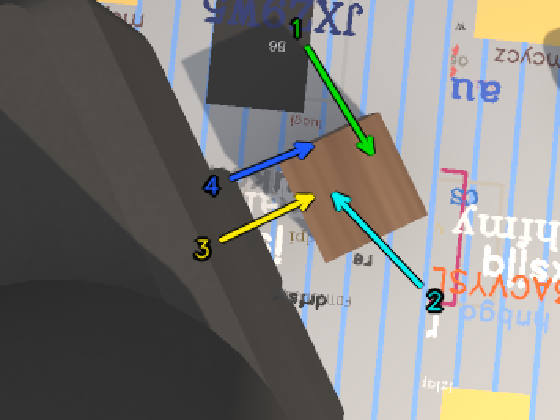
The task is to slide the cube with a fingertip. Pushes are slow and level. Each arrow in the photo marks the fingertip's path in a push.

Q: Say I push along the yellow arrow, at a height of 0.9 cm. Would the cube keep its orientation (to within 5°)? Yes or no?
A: Yes
